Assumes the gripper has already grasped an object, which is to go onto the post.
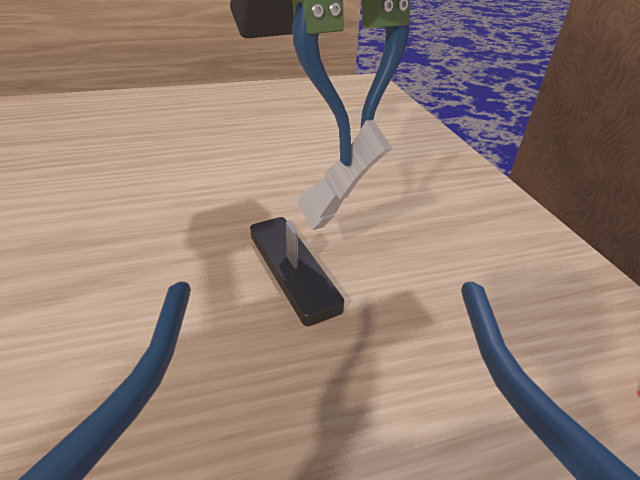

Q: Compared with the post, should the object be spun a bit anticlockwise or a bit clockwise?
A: clockwise

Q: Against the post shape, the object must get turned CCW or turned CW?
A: CW

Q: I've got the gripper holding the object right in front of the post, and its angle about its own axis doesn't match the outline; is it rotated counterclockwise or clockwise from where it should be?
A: It's rotated 10° counterclockwise from where it should be.

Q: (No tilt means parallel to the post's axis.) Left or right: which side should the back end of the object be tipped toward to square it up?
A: Left

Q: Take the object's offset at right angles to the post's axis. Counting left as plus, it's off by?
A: -11 mm

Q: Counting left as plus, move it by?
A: 11 mm

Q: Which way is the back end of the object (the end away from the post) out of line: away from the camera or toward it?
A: Toward it

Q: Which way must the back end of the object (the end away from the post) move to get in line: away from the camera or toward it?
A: Away from the camera

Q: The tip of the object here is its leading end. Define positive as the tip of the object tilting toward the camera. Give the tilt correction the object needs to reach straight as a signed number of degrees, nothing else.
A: 17

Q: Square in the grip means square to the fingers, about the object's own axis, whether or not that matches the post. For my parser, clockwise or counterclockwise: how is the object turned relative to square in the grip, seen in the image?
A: counterclockwise

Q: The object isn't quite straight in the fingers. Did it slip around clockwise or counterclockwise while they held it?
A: It slipped around counterclockwise, 6 degrees.

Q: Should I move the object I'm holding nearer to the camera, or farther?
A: I should move it nearer.
